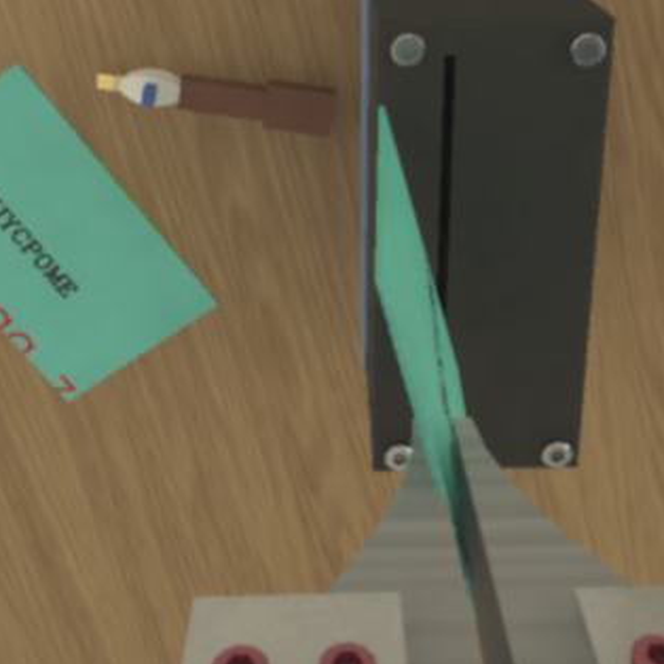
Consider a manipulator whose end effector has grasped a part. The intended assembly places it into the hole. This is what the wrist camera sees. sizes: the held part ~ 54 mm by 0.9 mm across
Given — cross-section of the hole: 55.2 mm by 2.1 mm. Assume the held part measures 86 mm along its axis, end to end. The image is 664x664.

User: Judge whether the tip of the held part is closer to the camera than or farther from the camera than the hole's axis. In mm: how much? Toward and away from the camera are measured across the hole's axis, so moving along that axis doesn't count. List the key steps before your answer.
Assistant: Leading end at [419, 240], hole at [445, 193]
Gap along the axis ≈ 5.7 mm
Pushed straight in, it lands at [416, 228]
Its miss has a component of 26.6 px farther from the camera
Scale that way ≈ 4.72 px/mm
Offset = 26.6 / 4.72 = 5.6 mm
So: Farther, 5.6 mm
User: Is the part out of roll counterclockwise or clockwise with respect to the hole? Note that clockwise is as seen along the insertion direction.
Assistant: Counterclockwise
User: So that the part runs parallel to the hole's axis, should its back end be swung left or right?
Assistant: Right
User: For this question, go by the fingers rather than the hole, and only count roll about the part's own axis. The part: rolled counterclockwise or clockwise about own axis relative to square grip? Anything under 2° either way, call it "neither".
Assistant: Counterclockwise
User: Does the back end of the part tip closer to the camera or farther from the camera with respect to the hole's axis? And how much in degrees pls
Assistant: Closer, 7°
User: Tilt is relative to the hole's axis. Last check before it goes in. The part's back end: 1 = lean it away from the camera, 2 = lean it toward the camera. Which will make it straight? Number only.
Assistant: 1
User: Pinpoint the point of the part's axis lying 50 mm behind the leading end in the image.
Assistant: [432, 361]
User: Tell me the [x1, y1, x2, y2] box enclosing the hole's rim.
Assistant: [435, 56, 455, 319]
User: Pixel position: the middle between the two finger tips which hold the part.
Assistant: [440, 438]
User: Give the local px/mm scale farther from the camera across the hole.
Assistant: 4.8
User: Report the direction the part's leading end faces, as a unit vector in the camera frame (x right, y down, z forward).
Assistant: [0.02, -0.18, 0.98]
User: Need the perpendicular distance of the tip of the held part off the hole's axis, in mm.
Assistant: 9.1 mm
